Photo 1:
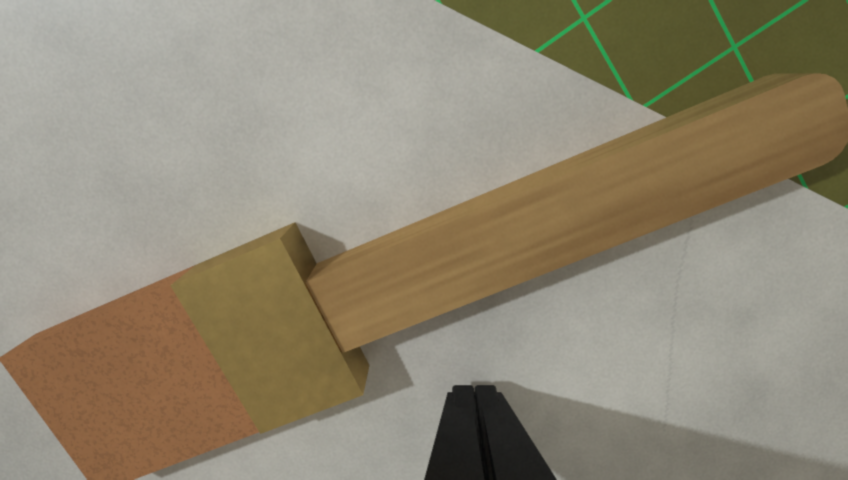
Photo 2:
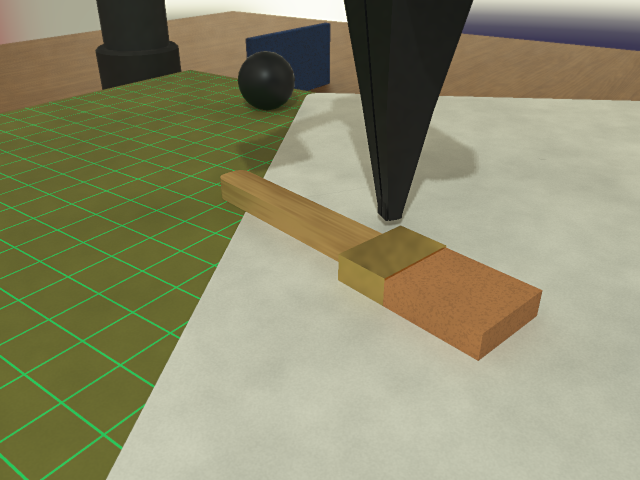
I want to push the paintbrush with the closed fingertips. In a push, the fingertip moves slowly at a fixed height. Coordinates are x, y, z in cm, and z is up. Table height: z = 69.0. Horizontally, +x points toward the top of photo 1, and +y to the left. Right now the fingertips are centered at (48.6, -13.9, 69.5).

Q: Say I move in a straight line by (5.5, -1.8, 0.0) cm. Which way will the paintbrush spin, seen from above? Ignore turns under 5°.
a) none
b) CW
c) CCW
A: c

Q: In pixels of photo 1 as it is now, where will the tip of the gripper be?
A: (568, 173)

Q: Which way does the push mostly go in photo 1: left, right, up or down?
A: up
